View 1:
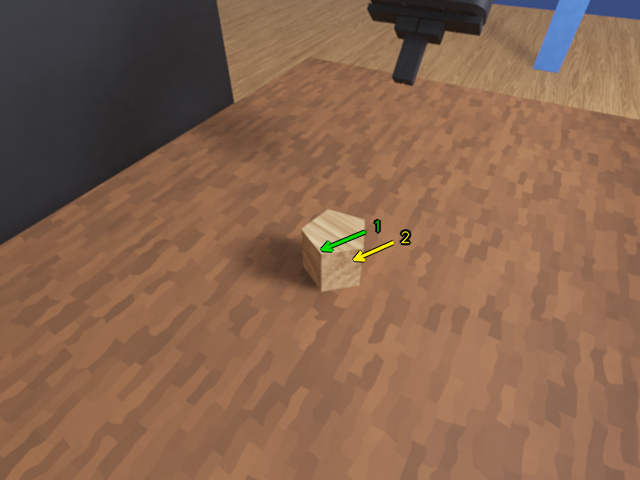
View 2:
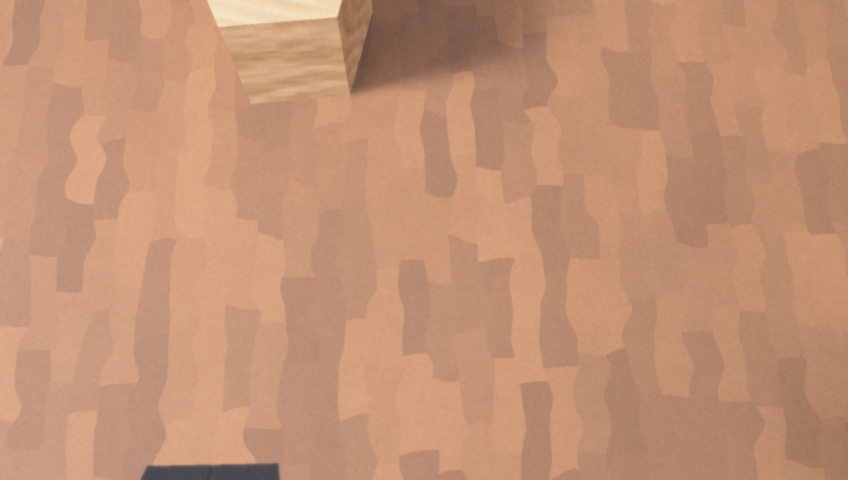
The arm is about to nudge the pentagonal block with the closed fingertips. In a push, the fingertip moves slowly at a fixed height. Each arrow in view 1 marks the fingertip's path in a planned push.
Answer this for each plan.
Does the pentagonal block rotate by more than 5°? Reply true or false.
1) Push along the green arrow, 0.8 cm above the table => true
